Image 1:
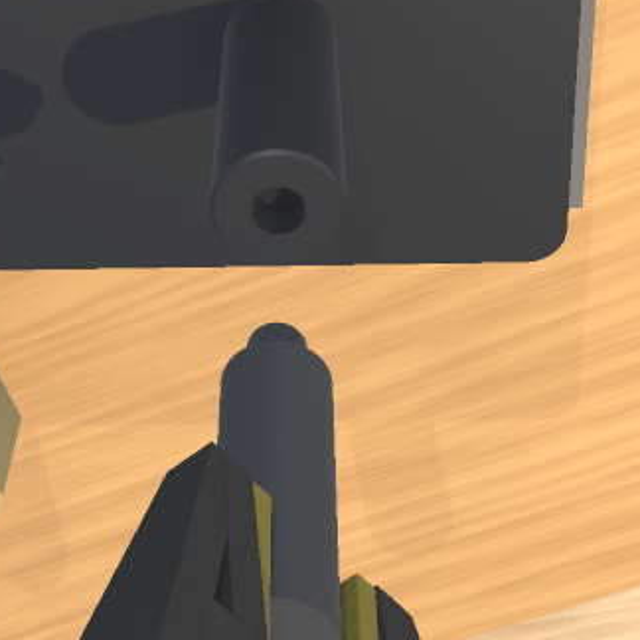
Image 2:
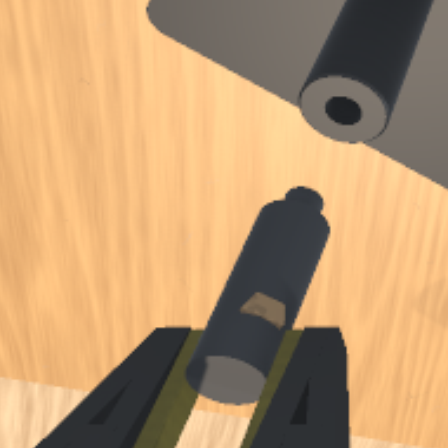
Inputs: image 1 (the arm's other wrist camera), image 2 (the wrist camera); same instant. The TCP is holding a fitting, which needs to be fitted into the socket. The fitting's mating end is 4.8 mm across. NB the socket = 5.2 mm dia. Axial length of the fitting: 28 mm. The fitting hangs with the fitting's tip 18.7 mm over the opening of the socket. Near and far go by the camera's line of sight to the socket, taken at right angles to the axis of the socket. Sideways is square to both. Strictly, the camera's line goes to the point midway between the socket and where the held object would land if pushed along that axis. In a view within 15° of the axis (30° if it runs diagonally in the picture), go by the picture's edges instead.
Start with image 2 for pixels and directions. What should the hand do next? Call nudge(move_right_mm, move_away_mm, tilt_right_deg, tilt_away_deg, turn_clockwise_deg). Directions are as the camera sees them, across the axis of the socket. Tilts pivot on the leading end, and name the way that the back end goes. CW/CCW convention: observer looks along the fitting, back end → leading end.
nudge(0.0, 0.0, 0, 0, 0)
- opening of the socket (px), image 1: [278, 210]
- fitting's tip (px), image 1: [276, 345]
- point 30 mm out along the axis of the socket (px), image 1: [275, 448]
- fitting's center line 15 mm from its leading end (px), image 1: [275, 486]
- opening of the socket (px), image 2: [343, 110]
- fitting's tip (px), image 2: [305, 199]
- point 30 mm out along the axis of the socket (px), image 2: [277, 264]
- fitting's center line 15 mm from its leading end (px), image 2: [267, 287]
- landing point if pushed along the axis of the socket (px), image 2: [343, 110]
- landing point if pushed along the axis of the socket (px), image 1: [278, 210]
